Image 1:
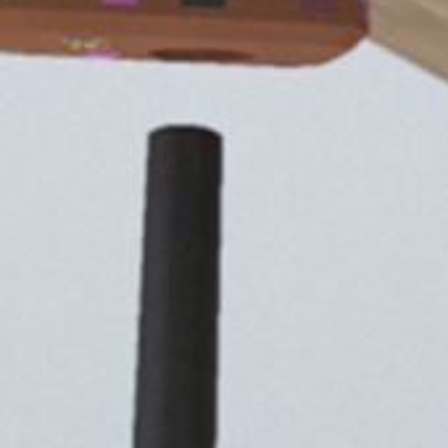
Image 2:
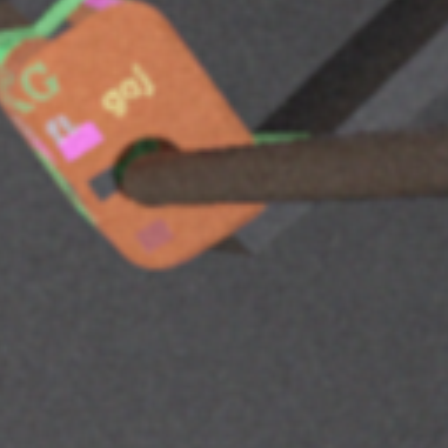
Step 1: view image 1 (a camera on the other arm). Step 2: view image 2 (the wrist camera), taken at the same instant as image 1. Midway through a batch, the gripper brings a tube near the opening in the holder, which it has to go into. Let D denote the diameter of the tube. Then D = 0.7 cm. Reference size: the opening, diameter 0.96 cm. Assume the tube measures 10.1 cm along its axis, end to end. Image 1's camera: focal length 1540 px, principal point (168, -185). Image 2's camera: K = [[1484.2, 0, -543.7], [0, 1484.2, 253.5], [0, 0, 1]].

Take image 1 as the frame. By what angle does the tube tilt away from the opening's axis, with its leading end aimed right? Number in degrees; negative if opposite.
0
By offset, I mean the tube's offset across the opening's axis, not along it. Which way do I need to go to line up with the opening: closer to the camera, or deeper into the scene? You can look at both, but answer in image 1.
Closer to the camera.
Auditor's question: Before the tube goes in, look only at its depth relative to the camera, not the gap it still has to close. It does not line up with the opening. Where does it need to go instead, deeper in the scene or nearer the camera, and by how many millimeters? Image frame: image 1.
Nearer the camera, 1 mm
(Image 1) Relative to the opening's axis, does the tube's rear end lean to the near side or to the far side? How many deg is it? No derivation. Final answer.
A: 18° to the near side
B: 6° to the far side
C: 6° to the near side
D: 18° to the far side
A
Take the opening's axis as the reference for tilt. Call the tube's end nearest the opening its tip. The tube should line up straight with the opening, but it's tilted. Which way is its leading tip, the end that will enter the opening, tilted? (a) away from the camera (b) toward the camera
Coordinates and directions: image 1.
a
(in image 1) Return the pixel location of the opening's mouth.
(200, 55)
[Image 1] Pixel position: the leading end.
(185, 138)
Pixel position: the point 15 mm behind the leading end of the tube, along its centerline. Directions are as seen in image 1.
(179, 307)
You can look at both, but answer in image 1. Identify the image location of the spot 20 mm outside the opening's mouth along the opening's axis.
(194, 287)
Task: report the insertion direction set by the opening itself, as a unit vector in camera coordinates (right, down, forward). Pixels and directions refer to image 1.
[0.03, -0.96, 0.27]
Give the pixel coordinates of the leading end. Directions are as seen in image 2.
(150, 181)
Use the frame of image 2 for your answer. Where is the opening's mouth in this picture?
(149, 170)
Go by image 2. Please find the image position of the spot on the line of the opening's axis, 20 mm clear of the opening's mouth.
(191, 200)
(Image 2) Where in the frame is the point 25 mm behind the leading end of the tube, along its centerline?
(258, 173)
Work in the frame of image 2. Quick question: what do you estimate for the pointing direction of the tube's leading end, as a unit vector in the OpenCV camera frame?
[-0.02, -0.01, 1.00]
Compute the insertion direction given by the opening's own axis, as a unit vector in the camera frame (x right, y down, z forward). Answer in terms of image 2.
[0.19, -0.24, 0.95]
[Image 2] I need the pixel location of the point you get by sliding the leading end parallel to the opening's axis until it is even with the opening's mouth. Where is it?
(136, 170)
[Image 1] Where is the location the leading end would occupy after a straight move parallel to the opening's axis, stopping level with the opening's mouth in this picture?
(187, 56)
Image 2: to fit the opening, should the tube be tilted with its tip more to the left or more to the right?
right
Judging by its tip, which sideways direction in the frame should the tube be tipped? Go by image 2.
Right
